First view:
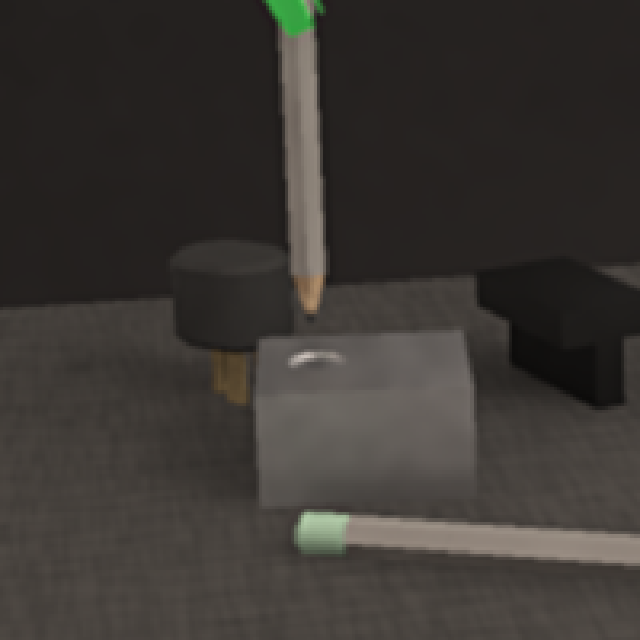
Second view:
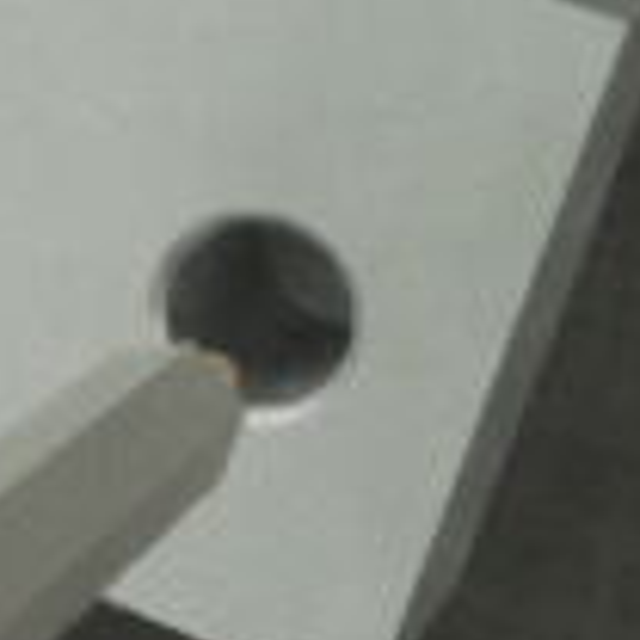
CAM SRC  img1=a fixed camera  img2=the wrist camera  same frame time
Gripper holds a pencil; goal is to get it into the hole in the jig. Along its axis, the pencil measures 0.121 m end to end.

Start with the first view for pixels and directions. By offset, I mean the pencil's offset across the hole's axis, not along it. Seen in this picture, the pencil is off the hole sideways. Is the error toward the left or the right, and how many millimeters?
Toward the left, 1 mm
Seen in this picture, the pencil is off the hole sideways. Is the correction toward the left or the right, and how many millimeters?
Toward the right, 1 mm
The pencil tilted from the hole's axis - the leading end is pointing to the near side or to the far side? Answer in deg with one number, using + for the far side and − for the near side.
0
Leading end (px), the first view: (311, 323)
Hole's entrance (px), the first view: (317, 361)
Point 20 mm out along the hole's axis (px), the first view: (313, 286)
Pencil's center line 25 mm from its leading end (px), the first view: (306, 229)
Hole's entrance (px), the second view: (254, 319)
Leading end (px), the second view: (228, 365)
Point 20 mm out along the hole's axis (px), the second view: (169, 389)
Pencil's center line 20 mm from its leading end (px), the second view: (137, 441)
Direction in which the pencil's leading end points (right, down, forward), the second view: [0.42, -0.18, 0.89]
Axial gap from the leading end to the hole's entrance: 10 mm
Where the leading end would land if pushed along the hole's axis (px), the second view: (268, 331)
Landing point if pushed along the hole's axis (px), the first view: (312, 360)
